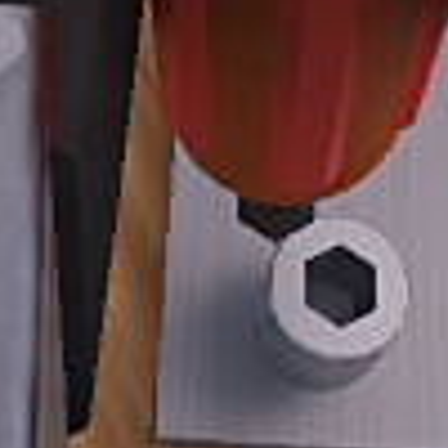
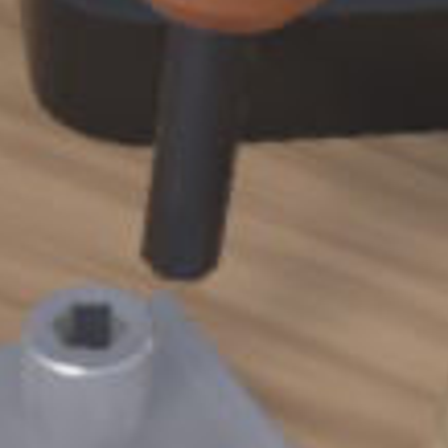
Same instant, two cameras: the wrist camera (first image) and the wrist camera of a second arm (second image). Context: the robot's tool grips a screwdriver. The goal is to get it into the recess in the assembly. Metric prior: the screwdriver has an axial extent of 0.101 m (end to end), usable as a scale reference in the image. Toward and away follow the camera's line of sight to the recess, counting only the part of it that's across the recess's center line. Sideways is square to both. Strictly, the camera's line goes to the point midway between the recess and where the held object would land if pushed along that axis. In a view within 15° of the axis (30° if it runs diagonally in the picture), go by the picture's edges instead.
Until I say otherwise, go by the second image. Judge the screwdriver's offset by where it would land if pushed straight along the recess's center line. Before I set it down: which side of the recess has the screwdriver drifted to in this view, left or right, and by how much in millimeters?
Right, 10.4 millimeters

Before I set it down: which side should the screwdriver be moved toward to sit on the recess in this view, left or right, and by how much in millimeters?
Left, 10.4 millimeters

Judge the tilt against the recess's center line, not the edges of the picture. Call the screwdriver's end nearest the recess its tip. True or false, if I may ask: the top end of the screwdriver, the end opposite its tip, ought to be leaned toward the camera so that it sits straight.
True

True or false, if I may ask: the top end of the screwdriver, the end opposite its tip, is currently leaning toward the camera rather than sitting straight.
False

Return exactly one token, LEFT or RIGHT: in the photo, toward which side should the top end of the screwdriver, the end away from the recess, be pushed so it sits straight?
LEFT

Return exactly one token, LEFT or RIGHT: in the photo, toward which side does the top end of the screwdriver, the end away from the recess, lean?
RIGHT

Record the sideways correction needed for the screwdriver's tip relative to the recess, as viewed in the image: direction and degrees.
Right, 6°
